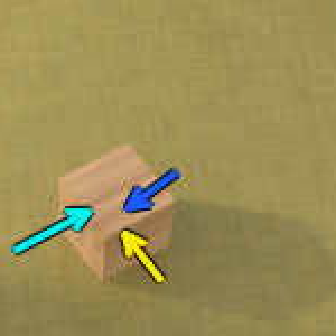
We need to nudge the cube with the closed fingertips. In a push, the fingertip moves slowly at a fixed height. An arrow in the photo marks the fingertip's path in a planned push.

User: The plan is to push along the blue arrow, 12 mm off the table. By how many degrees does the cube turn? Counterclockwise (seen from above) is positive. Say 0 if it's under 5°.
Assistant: 0
